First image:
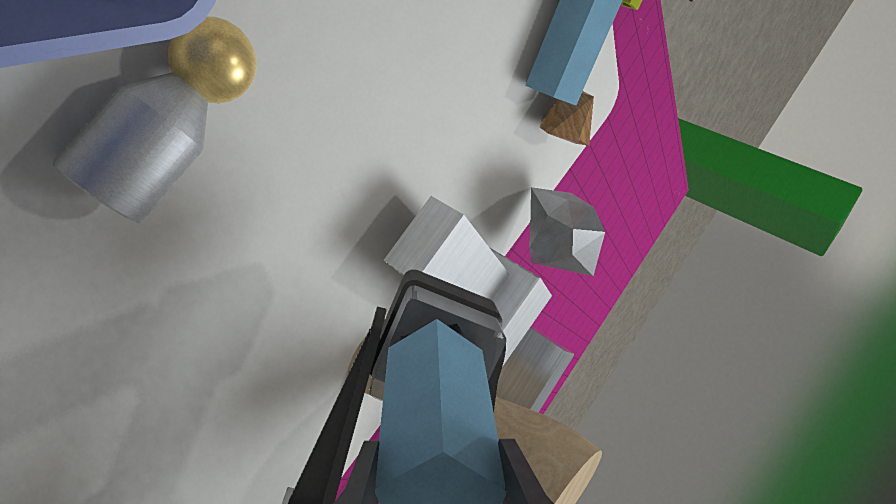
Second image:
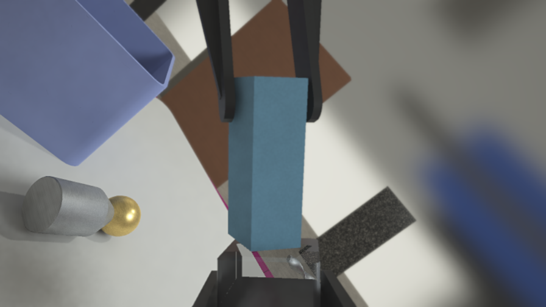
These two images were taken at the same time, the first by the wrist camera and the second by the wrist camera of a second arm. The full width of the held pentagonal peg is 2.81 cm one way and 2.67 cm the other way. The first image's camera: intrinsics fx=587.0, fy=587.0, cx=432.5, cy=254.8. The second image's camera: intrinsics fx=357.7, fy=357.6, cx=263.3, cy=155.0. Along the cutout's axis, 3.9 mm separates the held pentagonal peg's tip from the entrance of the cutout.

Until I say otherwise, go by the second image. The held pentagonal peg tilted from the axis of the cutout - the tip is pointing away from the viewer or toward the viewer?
away

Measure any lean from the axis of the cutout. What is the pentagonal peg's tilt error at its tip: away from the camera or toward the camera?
The tip is off by 10° away from the camera.

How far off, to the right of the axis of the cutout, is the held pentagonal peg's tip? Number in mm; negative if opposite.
-2

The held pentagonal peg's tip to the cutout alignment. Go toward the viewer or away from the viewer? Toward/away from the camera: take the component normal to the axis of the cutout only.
toward

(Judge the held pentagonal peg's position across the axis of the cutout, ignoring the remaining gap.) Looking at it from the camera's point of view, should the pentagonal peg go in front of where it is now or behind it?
front

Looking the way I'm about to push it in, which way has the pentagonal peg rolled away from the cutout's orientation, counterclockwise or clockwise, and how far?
Counterclockwise, 21°.

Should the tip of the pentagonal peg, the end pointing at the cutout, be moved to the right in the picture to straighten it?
Yes

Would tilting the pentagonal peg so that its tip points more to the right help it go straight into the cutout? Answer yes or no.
yes

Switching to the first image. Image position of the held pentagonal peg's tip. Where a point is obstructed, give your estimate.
[434, 362]

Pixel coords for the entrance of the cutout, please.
[437, 366]

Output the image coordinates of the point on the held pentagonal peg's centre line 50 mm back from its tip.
[439, 483]

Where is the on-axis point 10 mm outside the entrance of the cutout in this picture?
[439, 379]

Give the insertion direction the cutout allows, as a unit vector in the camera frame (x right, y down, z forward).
[-0.04, -0.20, 0.98]

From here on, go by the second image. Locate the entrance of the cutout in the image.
[272, 248]

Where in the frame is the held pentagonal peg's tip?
[267, 235]

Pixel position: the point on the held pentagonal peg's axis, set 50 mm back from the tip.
[271, 98]

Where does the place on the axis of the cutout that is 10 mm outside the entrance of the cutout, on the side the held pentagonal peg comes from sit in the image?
[272, 220]

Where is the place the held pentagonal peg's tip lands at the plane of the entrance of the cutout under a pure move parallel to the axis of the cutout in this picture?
[267, 246]

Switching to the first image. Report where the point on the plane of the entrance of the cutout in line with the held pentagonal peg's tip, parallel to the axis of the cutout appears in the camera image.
[434, 357]

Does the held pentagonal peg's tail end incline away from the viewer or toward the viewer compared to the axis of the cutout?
away

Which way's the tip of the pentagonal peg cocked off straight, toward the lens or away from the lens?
Toward

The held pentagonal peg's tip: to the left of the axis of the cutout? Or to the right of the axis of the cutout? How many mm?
left, 1 mm
